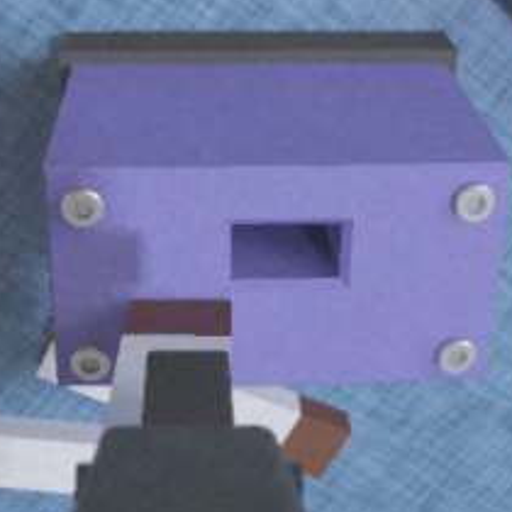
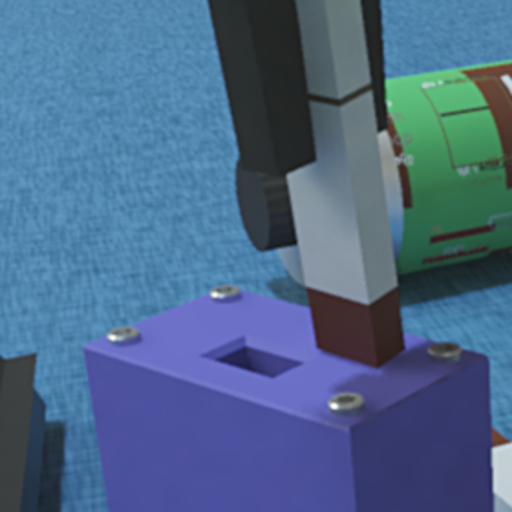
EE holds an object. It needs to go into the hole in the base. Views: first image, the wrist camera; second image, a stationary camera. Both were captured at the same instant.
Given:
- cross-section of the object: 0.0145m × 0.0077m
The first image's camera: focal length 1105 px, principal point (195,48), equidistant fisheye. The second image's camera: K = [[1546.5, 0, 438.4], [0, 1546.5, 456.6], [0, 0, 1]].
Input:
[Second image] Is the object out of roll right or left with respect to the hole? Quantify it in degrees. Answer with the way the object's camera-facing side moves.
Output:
0°
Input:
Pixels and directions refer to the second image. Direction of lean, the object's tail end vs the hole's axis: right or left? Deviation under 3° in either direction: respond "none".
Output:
Left
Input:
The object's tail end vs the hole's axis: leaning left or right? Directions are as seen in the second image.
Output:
Left
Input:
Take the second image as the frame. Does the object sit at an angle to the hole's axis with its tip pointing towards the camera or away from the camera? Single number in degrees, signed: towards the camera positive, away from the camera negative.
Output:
-7
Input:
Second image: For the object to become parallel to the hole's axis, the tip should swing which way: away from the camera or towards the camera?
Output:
Towards
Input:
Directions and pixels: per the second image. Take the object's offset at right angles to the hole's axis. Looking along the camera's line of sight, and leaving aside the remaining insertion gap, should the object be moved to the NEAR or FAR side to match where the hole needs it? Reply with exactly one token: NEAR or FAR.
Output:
FAR
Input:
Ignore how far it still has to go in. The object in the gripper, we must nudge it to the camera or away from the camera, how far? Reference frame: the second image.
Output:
Away from the camera, 3.3 mm.
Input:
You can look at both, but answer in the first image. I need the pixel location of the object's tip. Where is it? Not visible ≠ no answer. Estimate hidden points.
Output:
(180,323)
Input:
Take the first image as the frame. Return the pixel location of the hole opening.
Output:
(286,256)
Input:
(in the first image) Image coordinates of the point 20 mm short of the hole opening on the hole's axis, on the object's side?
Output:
(299,330)
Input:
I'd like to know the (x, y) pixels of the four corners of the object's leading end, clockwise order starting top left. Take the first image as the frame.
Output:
(130,298), (231,299), (230,347), (131,345)
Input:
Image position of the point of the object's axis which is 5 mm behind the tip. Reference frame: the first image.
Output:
(179,337)
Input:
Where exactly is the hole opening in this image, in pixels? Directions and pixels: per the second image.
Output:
(258,356)
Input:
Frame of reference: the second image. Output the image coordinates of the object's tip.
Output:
(360,349)
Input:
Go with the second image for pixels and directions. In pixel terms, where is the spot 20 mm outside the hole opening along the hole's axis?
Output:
(247,249)
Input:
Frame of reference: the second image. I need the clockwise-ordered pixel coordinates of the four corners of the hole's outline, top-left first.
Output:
(209,355), (245,338), (308,357), (272,374)
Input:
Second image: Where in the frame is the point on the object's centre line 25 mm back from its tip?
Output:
(341,221)
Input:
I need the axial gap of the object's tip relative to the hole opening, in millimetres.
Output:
0.9
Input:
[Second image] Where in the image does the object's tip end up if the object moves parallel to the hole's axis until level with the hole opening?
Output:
(361,354)
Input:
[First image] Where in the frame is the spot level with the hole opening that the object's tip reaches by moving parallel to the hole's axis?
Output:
(180,320)
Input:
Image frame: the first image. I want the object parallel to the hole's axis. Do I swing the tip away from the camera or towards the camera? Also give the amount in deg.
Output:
8° towards
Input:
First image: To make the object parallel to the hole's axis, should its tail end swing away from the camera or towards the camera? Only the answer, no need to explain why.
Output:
Away
